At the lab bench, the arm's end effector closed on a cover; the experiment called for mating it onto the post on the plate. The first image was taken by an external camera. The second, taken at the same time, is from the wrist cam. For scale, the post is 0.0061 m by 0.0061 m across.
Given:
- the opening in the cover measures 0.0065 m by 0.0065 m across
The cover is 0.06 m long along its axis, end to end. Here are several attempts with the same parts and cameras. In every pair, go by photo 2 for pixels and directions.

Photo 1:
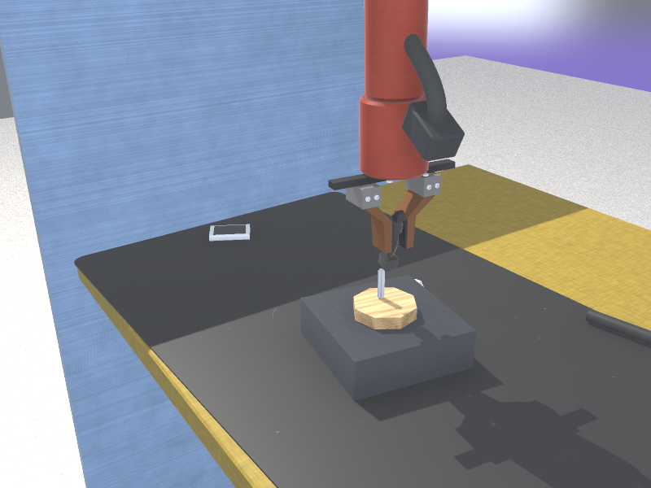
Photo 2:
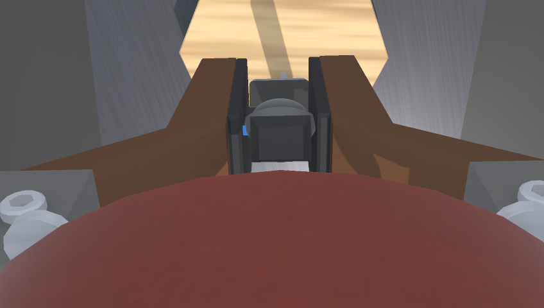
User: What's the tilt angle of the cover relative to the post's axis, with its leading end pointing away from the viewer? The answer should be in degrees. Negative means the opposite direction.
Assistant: +18
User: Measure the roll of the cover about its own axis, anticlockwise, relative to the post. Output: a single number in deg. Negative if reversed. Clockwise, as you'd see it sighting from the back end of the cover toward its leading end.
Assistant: +3
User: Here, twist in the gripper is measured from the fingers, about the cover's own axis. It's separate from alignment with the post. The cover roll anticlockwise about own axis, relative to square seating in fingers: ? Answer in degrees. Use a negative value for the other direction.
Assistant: 0
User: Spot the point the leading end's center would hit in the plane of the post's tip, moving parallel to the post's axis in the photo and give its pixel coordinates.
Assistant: x=279, y=94
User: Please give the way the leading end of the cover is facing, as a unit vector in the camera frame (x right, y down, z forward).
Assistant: [0.01, -0.16, 0.99]

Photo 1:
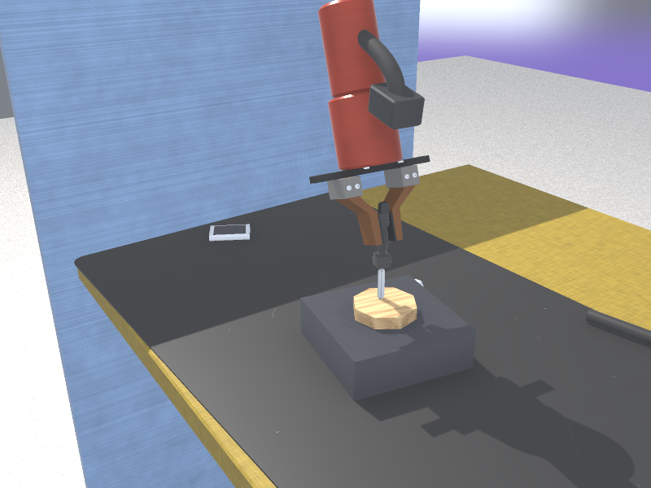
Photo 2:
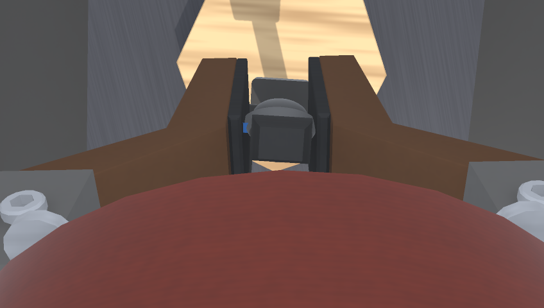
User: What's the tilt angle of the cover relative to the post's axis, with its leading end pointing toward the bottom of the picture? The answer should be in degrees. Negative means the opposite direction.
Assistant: 0
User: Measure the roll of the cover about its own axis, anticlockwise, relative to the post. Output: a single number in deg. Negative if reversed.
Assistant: 0
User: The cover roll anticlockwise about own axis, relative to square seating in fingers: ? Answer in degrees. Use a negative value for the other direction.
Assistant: -5
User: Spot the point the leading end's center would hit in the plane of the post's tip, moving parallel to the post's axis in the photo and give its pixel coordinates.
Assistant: x=279, y=104
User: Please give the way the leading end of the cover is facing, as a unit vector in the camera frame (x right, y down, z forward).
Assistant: [0.01, -0.16, 0.99]

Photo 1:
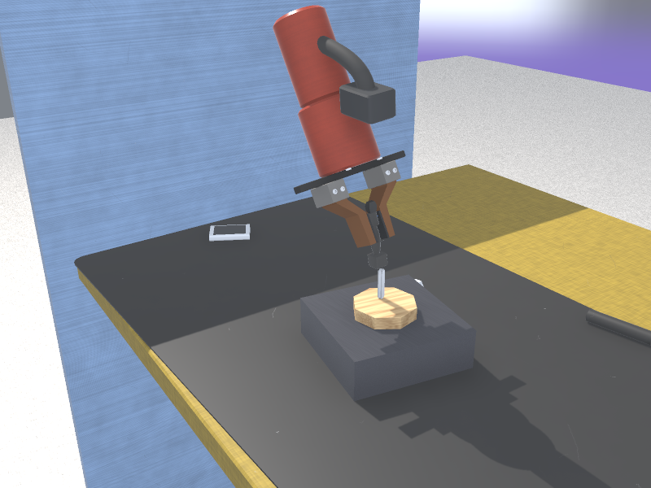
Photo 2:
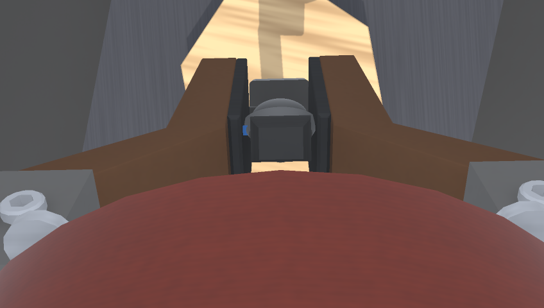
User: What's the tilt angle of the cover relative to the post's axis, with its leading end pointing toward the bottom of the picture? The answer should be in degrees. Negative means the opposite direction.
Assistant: -7
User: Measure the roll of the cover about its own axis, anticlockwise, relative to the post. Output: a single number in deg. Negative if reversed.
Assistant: +13
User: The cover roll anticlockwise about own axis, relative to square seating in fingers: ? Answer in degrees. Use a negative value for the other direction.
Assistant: 0
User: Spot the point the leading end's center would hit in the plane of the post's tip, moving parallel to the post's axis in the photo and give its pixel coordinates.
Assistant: x=281, y=107
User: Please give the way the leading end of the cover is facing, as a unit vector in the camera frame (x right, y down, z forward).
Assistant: [0.01, -0.16, 0.99]
